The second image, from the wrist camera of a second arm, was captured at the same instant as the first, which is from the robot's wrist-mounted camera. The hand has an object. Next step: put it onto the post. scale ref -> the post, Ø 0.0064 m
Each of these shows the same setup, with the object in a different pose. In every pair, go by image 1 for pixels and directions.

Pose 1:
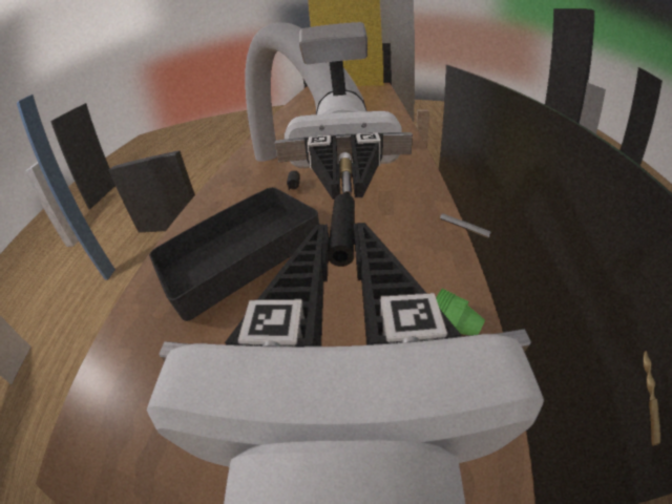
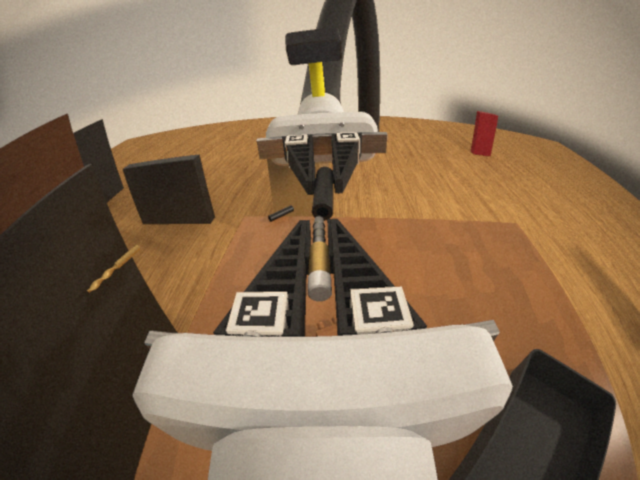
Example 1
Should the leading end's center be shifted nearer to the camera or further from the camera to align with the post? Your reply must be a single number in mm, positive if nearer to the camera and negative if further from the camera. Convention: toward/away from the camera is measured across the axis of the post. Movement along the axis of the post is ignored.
0.1

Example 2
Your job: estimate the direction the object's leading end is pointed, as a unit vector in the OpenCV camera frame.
[0.06, -0.63, 0.78]

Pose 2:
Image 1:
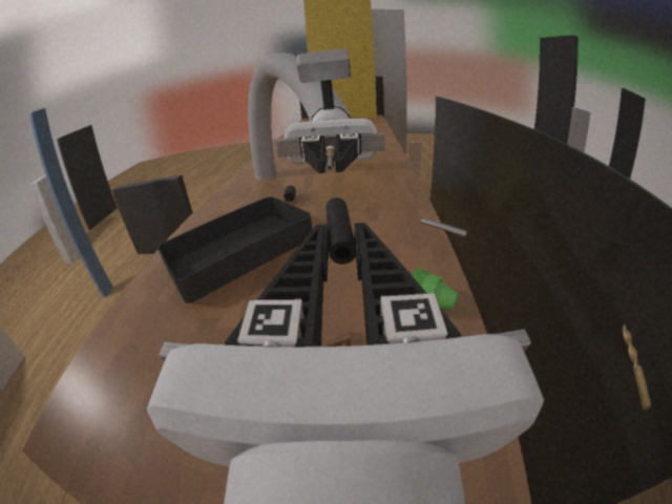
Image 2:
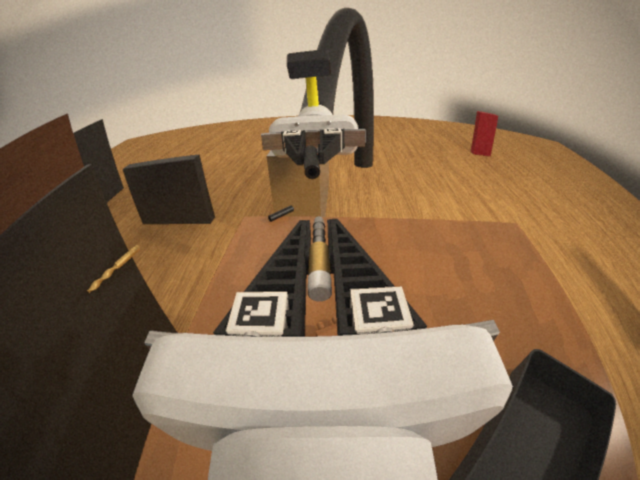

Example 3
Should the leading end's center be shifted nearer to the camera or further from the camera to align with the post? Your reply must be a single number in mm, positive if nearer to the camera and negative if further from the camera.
-0.5

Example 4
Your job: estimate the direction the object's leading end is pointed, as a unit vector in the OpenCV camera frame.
[-0.06, -0.55, 0.83]

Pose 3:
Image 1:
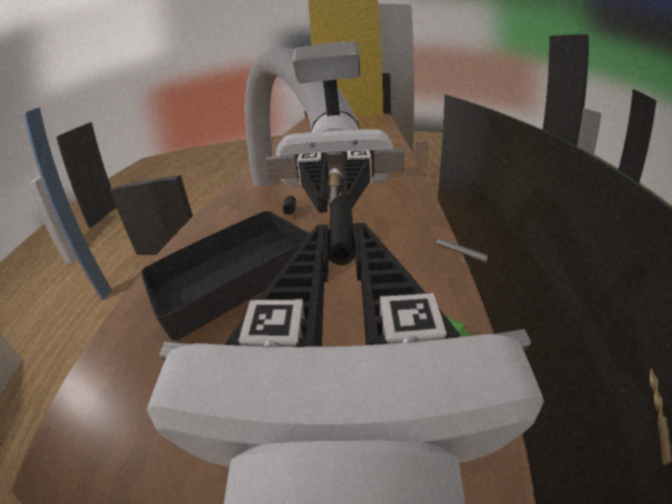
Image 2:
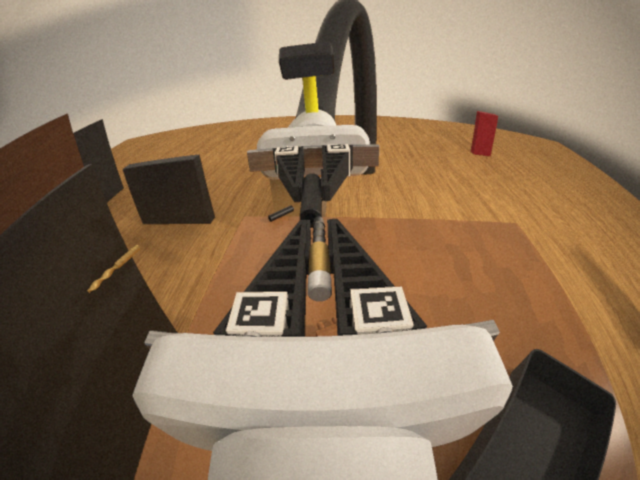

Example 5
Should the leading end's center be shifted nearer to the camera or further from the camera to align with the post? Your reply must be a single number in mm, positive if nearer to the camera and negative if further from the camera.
-1.3

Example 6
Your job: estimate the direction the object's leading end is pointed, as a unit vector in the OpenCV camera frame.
[0.01, -0.58, 0.81]

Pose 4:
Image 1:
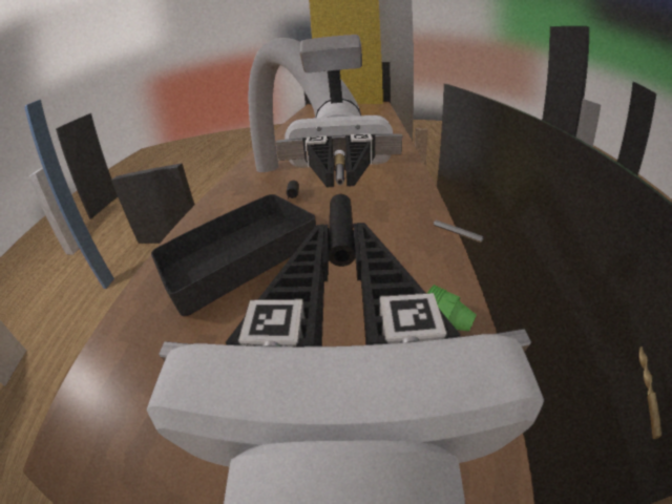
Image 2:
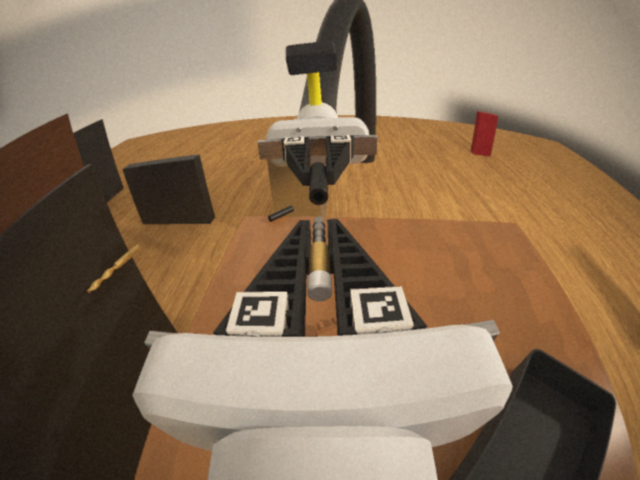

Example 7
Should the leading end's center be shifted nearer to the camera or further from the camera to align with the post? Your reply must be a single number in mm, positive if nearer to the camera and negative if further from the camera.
0.1

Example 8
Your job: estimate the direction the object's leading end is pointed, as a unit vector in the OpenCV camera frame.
[0.00, -0.62, 0.78]

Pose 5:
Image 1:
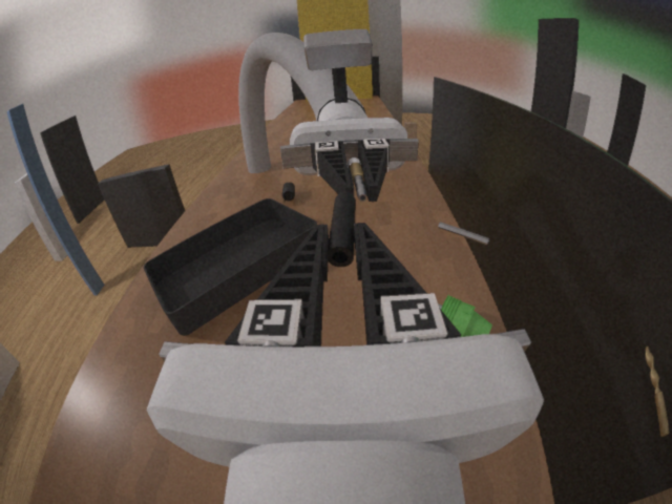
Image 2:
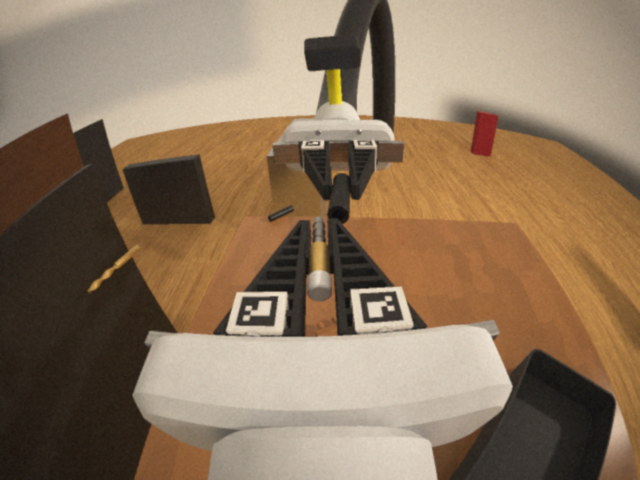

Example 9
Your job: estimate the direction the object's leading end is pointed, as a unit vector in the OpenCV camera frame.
[0.07, -0.65, 0.76]

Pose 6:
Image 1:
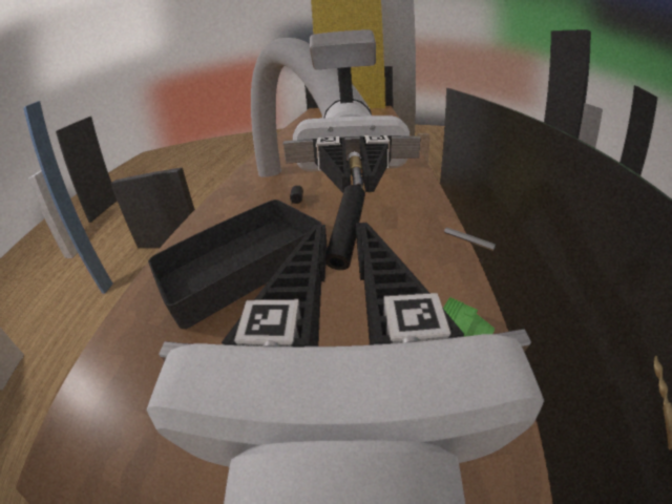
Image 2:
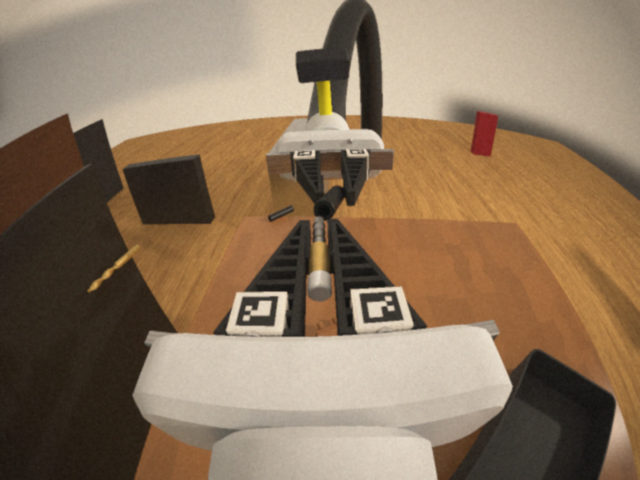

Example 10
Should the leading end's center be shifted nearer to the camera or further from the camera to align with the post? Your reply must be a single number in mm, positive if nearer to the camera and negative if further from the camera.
-1.1

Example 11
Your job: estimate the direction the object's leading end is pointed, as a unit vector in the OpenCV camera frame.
[0.21, -0.78, 0.59]
